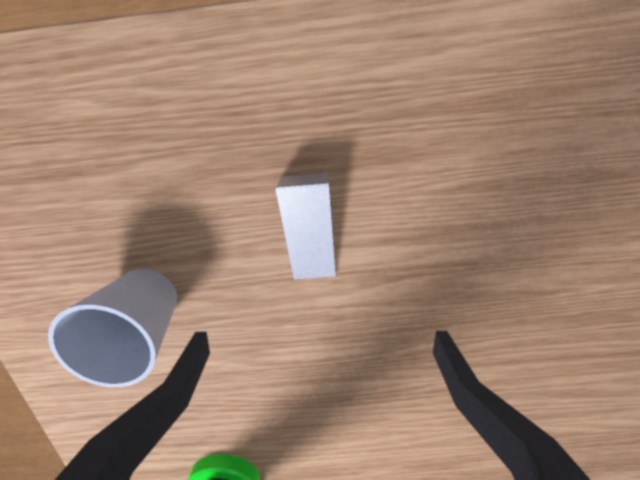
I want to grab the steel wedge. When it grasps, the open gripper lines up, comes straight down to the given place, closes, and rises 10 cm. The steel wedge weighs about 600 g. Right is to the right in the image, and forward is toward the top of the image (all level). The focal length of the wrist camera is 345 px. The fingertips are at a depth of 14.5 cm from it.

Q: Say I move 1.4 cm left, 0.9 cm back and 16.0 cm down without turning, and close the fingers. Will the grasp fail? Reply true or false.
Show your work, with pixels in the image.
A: Open fingertips: (249, 225) and (360, 224)
Their height above the table: 1.1 cm
Way in: clear.
The fingers overlap it by 1.4 cm from their tips.
Width at the pads: 3.9 cm
Once gripped, the pads press on it head-on.
Weight: about 600 g
Center of mass: (307, 218), 0.6 cm horizontally from the middle of where it's gripped
The pads can hold that.
Answer: false
